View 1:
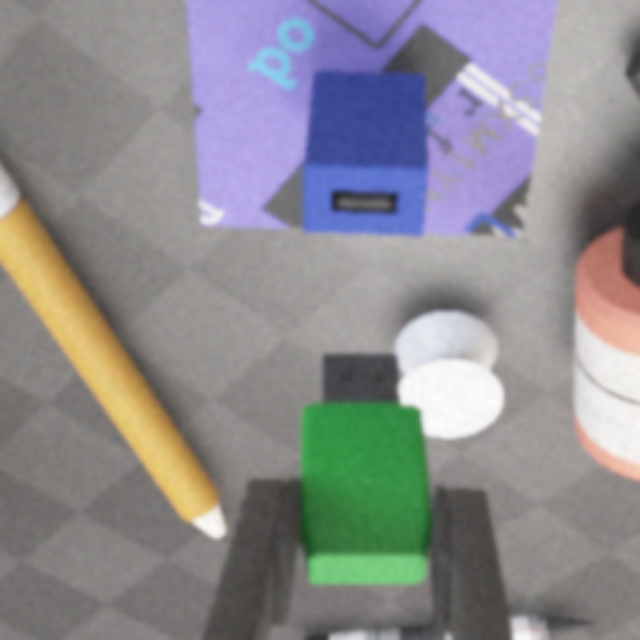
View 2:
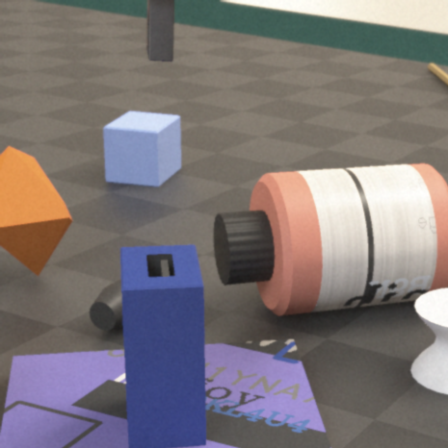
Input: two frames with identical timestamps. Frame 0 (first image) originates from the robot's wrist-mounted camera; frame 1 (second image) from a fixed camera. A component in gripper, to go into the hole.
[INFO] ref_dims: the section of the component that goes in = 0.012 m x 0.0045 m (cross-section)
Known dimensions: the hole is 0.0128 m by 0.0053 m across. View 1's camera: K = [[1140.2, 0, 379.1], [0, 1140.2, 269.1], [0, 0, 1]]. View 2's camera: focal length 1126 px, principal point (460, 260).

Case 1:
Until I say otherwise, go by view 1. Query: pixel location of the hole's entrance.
(364, 202)
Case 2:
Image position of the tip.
(360, 361)
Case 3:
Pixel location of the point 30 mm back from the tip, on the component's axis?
(365, 515)
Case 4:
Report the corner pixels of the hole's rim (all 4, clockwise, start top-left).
(330, 189), (399, 191), (397, 214), (330, 212)
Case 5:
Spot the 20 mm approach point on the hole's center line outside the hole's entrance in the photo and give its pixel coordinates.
(362, 267)
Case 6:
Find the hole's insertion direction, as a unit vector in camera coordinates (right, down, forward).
[0.01, -0.62, 0.79]
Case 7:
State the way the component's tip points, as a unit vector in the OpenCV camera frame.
[-0.04, -0.65, 0.76]
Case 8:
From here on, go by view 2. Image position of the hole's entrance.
(160, 265)
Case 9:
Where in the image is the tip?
(159, 56)
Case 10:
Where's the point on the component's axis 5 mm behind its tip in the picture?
(160, 30)
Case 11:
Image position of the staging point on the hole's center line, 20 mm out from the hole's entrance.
(157, 171)
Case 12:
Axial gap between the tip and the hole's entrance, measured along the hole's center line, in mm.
43.1 mm
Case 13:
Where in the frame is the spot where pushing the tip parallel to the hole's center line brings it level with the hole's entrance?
(165, 264)
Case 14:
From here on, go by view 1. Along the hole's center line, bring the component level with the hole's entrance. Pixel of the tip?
(365, 206)
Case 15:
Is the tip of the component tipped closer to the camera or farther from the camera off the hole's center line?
Closer
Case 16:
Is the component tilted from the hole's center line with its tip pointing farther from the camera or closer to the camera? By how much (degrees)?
Closer, 3°
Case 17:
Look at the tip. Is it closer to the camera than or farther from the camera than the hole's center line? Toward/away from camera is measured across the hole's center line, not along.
Farther
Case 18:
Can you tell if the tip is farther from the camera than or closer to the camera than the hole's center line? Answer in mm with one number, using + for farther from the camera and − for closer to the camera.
1.1
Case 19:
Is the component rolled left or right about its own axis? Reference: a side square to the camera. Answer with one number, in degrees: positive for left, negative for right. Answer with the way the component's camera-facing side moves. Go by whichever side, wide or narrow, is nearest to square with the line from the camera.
-3
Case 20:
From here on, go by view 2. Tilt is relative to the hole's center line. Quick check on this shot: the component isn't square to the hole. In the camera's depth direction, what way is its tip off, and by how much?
Toward the camera, 3°
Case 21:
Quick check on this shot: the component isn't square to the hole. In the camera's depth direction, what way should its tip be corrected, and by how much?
Away from the camera, 3°
